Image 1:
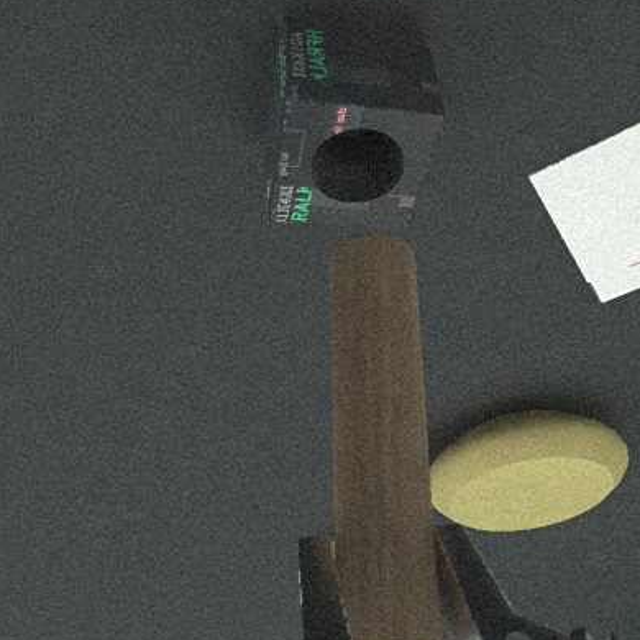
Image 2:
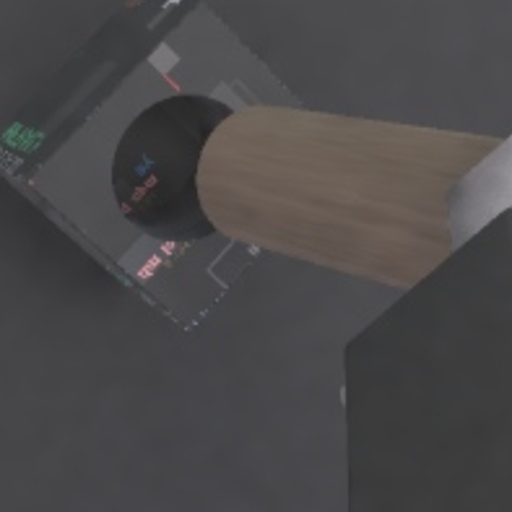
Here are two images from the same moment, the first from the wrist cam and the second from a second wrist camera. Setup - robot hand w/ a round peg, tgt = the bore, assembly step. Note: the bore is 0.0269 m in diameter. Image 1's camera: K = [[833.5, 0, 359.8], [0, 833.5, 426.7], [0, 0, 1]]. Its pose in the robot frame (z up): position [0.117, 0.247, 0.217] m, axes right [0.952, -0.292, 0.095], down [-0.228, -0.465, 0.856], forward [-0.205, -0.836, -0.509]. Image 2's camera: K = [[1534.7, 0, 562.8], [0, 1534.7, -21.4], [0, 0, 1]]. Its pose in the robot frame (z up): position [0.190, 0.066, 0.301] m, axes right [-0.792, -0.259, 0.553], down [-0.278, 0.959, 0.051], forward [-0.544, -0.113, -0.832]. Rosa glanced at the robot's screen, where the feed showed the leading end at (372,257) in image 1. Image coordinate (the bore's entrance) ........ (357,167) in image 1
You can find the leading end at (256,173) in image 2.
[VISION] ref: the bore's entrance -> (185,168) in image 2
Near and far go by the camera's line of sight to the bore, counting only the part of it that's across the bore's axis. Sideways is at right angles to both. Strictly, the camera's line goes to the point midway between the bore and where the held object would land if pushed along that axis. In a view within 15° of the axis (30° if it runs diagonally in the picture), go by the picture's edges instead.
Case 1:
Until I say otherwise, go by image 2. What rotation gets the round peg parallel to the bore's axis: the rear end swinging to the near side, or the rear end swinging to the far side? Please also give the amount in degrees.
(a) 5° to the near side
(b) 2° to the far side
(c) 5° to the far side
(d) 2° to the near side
a
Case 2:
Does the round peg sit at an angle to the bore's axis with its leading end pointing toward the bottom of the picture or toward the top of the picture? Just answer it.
Down
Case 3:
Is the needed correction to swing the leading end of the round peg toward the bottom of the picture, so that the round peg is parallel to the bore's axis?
No
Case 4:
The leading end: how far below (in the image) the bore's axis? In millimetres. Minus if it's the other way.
-4
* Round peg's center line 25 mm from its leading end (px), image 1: (376,337)
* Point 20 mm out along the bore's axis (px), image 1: (364,219)
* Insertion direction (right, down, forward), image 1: [-0.10, -0.86, 0.51]
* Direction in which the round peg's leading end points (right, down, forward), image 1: [-0.03, -0.90, 0.43]
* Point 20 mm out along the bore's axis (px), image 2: (226,186)
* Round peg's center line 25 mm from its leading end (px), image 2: (336,190)
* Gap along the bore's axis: 30 mm
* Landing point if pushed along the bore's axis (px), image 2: (191,146)
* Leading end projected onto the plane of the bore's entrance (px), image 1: (361,177)
